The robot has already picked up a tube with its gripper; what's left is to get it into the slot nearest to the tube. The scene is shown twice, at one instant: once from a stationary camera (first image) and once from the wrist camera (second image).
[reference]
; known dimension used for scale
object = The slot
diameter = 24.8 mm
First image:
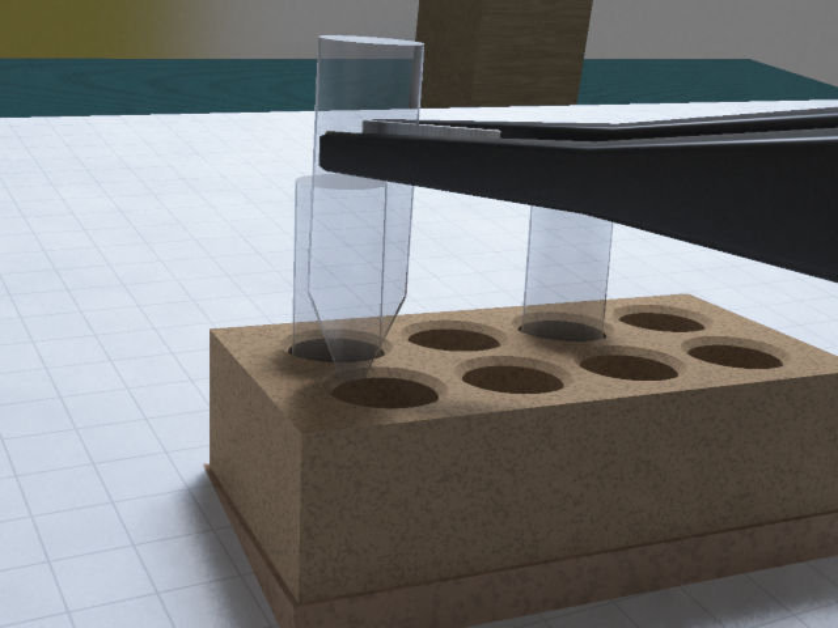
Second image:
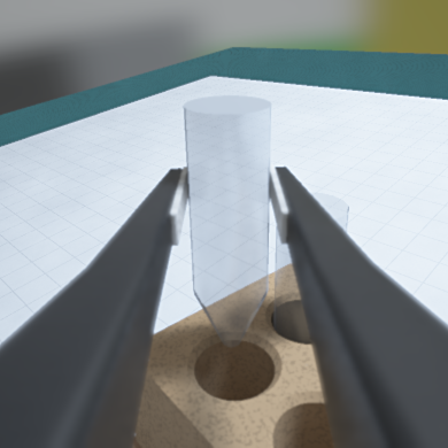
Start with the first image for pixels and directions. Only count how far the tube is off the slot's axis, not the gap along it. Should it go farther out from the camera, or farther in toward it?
Farther in toward the camera, 1.7 mm.

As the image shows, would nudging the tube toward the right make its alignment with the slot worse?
No
